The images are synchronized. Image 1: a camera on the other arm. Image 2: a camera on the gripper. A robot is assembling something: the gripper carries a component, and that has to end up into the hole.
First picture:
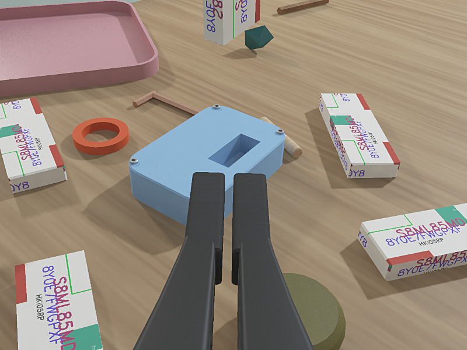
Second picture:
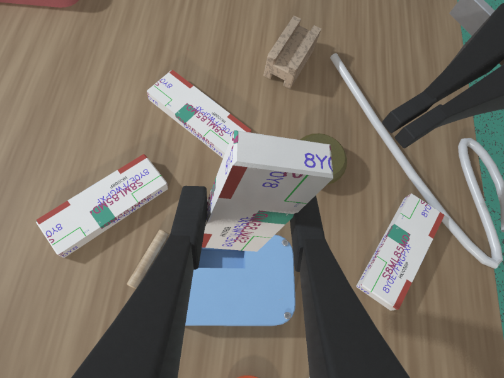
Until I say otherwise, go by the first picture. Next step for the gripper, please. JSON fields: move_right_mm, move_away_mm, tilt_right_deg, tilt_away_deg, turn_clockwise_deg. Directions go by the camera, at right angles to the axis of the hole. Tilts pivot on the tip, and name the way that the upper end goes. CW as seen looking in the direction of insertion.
{"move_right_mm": 3.6, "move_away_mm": -1.4, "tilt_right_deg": 2, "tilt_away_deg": 8, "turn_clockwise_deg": -1}
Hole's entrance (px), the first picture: (234, 149)
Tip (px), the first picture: (232, 30)
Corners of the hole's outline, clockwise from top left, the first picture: (207, 158), (240, 133), (260, 141), (228, 167)
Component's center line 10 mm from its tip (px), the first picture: (232, 9)
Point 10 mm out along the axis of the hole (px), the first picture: (235, 133)
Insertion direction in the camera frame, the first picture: [-0.04, 0.79, 0.61]
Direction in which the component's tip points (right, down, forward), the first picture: [0.00, 0.70, 0.72]
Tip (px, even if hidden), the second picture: (227, 238)
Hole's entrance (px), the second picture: (221, 257)
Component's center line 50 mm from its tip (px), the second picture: (255, 196)
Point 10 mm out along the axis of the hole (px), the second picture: (221, 254)
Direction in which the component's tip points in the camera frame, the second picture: [-0.25, 0.40, 0.88]
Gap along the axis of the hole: 64.5 mm
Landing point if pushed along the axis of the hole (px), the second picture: (222, 263)
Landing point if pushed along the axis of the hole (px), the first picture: (228, 148)
